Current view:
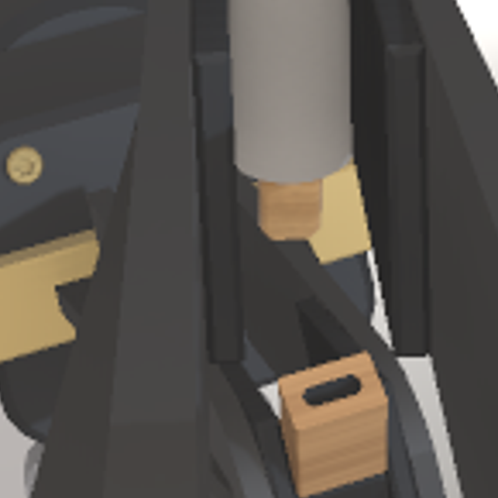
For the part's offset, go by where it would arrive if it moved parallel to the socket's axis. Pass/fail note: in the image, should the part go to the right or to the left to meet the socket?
To the right
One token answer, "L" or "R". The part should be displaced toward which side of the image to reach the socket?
R
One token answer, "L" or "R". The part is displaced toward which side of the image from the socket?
L
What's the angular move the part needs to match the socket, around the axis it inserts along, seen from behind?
15.0 degrees counterclockwise
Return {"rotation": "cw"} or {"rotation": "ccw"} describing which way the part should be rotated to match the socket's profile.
{"rotation": "ccw"}
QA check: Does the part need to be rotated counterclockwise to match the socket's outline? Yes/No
Yes
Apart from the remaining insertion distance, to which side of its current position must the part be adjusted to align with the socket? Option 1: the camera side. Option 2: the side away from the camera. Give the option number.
1
